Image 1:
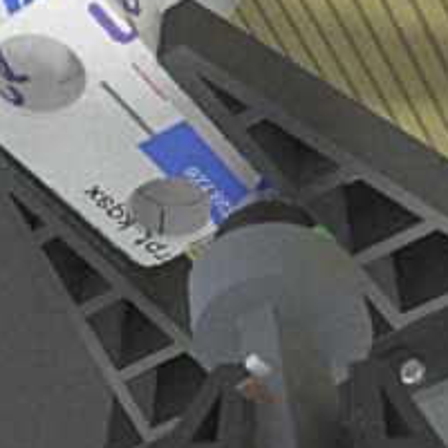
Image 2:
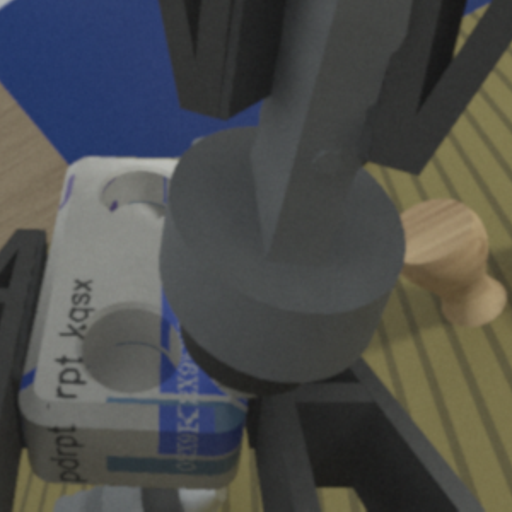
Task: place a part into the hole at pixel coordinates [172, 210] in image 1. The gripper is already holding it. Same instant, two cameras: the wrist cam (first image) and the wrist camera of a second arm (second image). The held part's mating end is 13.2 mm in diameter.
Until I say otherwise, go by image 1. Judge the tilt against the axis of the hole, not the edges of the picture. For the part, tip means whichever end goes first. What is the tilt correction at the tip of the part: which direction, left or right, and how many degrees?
Right, 5°
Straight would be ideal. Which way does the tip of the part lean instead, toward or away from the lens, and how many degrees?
Away from the lens, 3°
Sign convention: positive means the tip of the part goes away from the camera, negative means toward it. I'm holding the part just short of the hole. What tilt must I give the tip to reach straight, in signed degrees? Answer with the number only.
-3
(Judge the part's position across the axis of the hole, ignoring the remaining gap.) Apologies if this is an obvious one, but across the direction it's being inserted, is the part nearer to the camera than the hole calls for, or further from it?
nearer
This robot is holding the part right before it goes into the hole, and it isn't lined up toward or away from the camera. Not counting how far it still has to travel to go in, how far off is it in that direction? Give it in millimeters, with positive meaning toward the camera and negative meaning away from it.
+3.4 mm
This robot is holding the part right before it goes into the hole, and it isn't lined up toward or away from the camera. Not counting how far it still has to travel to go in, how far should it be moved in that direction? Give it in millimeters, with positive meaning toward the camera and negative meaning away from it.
-3.4 mm
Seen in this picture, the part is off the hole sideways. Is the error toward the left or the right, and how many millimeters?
Toward the right, 15.3 mm
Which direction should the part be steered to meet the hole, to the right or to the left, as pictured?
It should be steered to the left.
